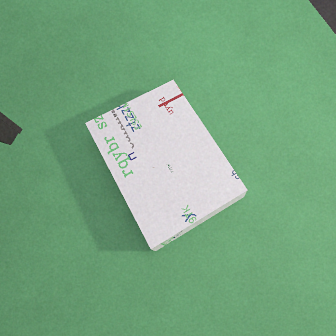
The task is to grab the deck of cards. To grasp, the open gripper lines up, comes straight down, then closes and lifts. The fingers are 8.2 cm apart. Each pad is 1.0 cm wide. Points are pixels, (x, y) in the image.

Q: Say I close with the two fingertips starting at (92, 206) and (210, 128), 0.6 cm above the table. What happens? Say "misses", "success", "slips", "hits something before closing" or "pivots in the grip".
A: success
